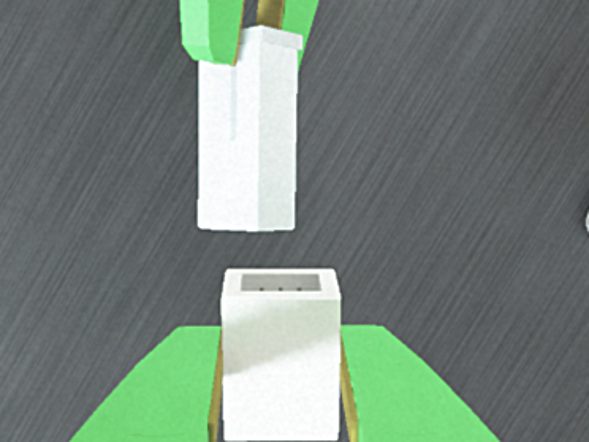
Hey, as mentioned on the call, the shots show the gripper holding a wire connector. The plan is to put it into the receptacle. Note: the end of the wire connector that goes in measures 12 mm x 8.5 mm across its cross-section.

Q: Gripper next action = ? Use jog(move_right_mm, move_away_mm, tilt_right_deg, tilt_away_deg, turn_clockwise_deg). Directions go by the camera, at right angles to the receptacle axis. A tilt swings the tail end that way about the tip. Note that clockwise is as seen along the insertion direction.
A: jog(5.3, 0.3, -1, -13, -41)

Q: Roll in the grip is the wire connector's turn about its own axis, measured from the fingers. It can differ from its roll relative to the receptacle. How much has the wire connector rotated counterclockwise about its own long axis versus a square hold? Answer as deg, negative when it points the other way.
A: -12

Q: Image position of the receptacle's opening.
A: (280,282)

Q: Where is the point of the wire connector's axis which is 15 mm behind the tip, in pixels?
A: (247,129)

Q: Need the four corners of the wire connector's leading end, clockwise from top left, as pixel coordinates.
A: (198,228), (236,227), (294,229), (257,230)

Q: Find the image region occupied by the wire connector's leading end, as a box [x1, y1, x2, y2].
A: [198, 227, 294, 230]

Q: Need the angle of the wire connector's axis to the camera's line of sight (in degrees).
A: 88

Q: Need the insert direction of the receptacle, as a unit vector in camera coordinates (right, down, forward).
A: [0.00, 0.95, 0.32]

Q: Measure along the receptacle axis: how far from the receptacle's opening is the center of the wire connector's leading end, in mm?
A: 8.7 mm

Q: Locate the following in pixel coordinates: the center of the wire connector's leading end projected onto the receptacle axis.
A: (280,228)

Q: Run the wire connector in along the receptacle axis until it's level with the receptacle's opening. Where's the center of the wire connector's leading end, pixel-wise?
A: (247,282)
